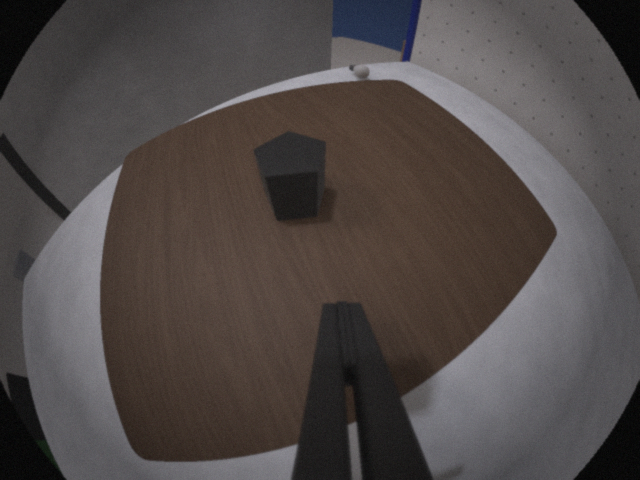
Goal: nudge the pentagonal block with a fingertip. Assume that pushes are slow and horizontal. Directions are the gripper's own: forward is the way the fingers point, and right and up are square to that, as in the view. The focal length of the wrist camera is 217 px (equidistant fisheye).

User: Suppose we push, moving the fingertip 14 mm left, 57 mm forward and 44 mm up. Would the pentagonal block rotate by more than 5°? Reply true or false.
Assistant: true

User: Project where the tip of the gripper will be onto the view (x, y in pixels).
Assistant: (312, 190)

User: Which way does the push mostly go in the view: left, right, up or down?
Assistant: up

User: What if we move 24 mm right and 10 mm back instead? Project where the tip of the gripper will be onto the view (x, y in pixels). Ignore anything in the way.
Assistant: (397, 325)
